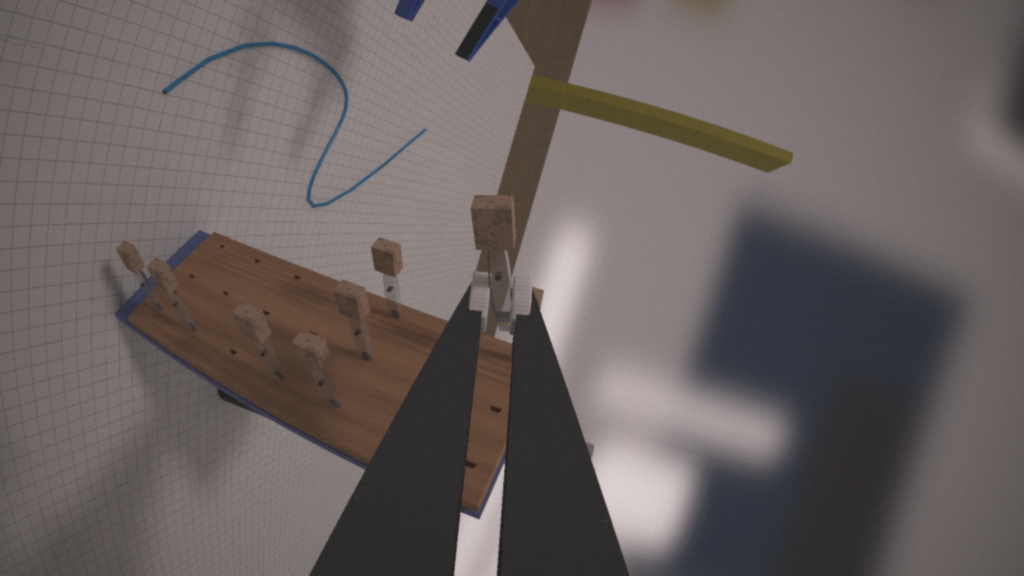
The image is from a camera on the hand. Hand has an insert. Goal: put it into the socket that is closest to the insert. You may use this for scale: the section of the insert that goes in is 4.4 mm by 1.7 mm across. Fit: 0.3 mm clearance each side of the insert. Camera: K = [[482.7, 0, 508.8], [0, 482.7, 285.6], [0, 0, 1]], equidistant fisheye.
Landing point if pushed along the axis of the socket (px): (496, 407)
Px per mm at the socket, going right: 2.4

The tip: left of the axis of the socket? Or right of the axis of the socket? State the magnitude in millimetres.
Right, 0.3 mm

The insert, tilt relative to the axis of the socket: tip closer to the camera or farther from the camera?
Closer

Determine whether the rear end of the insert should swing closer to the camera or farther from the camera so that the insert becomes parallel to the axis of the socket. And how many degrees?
Closer, 3 degrees
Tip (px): (504, 329)

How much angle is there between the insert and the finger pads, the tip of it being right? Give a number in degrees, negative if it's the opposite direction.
8

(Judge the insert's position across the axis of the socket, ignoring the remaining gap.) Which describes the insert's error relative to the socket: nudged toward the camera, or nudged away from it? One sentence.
It's nudged away from the camera.

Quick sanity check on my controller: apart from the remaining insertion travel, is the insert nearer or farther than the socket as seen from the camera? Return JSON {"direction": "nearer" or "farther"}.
{"direction": "farther"}

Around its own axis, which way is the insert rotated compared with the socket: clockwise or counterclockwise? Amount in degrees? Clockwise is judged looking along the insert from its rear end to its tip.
Counterclockwise, 15 degrees

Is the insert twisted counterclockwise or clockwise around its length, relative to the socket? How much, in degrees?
Counterclockwise, 15 degrees
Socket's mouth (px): (495, 409)

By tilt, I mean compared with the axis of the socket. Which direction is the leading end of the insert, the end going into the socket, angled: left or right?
right
